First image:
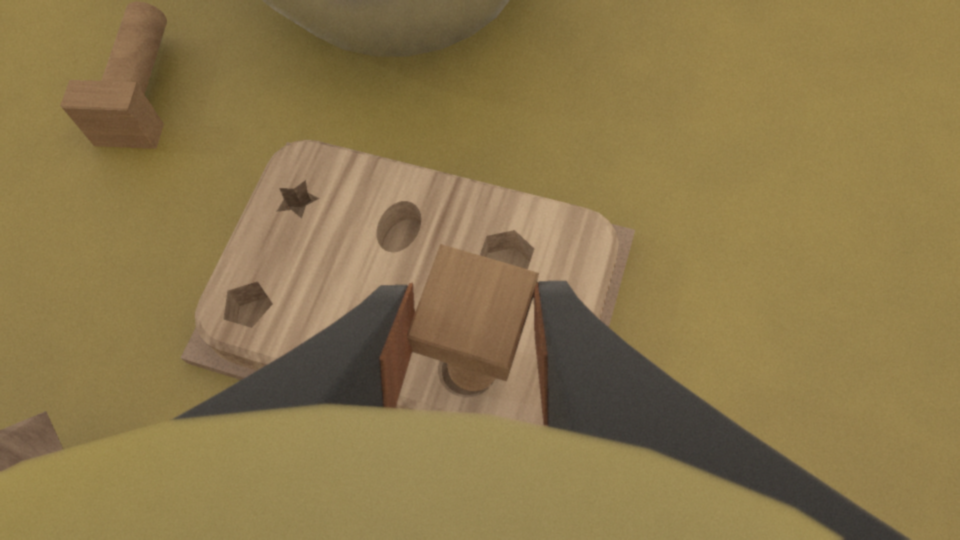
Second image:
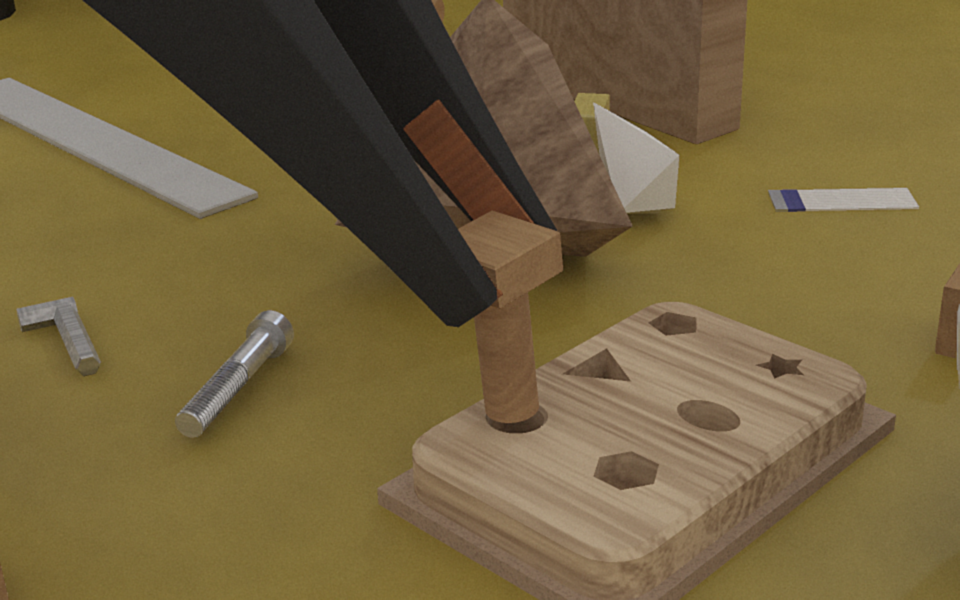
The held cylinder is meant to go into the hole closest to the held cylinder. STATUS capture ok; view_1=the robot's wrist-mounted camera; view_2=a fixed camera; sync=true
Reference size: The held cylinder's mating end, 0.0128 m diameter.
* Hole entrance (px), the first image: (467, 368)
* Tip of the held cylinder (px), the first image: (473, 365)
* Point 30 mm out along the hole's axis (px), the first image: (459, 324)
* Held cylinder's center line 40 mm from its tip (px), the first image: (473, 312)
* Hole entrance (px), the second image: (516, 416)
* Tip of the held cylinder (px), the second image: (512, 407)
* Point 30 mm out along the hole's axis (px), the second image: (514, 305)
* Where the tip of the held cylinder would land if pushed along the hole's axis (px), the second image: (512, 419)
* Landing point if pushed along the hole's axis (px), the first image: (474, 370)
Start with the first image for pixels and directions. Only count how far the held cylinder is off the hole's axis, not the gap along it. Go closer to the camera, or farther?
Farther.
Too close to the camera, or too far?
Too close.
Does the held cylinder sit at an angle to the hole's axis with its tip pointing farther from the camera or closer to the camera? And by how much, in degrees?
Farther, 4 deg
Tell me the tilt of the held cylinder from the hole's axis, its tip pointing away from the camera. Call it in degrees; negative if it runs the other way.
4
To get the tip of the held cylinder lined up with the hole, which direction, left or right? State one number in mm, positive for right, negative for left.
-1.6
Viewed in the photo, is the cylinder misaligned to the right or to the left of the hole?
Right
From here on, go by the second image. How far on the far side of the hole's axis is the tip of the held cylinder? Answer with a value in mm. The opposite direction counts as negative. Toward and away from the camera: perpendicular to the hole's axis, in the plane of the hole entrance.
-1.4
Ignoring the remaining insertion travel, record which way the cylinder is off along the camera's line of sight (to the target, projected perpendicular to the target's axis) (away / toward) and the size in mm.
Toward, 1.4 mm
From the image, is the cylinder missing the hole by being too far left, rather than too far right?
Yes
